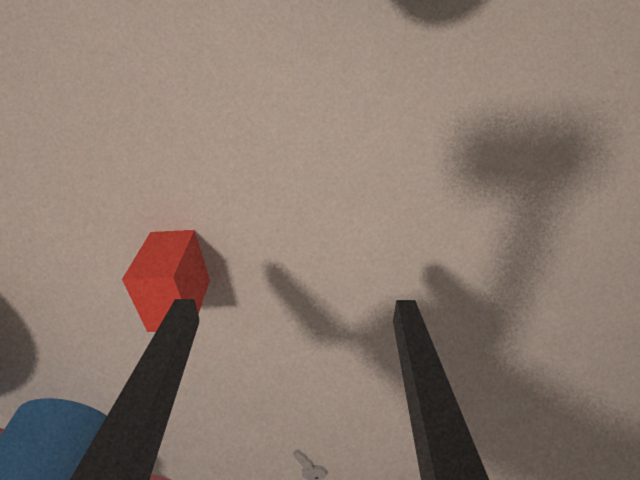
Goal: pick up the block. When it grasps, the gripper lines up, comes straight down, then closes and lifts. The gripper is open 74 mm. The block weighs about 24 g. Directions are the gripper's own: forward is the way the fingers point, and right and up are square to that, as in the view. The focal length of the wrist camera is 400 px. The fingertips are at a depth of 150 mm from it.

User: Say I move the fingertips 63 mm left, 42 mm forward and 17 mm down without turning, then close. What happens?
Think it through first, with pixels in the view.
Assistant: Open fingertips: [97, 270] and [248, 271]
Their height above the table: 16 mm
Way in: clear.
The fingers overlap it by 19 mm from their tips.
Width at the pads: 22 mm
Once gripped, the pads press on it head-on.
Weight: about 24 g
Center of mass: [171, 279], 4 mm horizontally from the middle of where it's gripped
The pads can hold that.
Answer: It's held firmly, and lifts cleanly.
